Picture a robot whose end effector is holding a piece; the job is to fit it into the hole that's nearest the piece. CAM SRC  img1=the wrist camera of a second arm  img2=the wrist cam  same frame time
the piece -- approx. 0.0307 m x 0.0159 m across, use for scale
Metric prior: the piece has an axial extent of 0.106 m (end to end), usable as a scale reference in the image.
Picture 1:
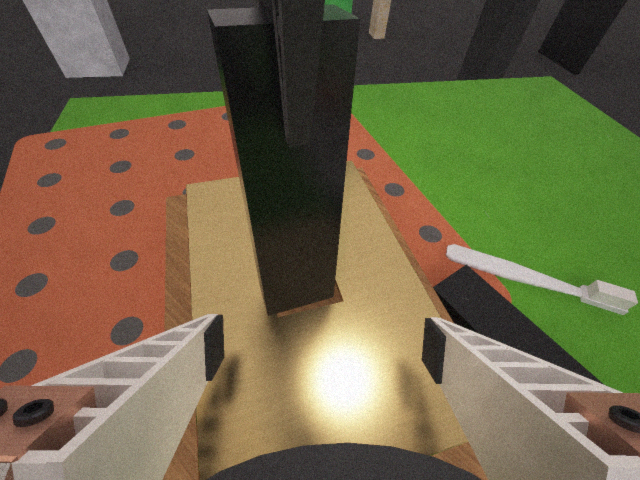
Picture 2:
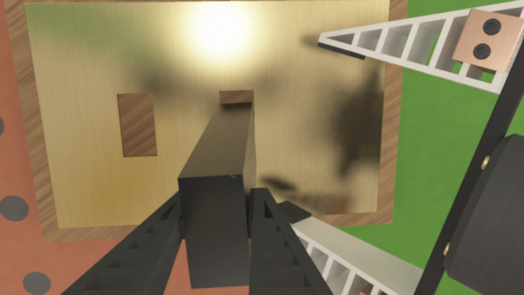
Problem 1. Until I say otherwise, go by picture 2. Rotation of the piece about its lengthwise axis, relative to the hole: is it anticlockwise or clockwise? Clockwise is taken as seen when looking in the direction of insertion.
anticlockwise

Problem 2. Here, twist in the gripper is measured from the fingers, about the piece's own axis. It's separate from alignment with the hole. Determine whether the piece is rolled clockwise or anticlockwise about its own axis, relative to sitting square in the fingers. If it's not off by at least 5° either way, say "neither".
neither

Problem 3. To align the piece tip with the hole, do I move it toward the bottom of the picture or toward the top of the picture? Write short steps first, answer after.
Tip at (238, 133), hole at (237, 122)
Gap along the axis ≈ 3.6 mm
Pushed straight in, it lands at (238, 132)
Its miss has a component of 10.0 px toward the bottom of the picture
Scale that way ≈ 1.98 px/mm
Offset = 10.0 / 1.98 = 5.1 mm
Final answer: up

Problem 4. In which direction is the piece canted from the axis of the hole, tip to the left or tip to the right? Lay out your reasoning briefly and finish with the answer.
Tip at (238, 133)
50 mm back along its center line: (231, 165)
If it were straight, that would be at (243, 165)
The difference has a component of 12.1 px to the left
At about 2.65 px/mm, that's 12.1 / 2.65 = 4.6 mm
Its rear end leans asin(4.6 / 50) = 5° that way, so its tip points to the right
Final answer: right
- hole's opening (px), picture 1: (306, 293)
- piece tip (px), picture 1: (296, 292)
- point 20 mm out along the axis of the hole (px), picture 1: (307, 270)
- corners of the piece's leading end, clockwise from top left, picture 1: (260, 287), (322, 271), (333, 297), (267, 316)
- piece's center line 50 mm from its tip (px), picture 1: (292, 209)
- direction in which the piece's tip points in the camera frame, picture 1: [-0.02, 0.70, 0.72]
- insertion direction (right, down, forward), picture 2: [-0.09, -0.26, 0.96]
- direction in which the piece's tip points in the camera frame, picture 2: [0.00, -0.27, 0.96]
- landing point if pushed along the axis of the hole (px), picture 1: (296, 296)
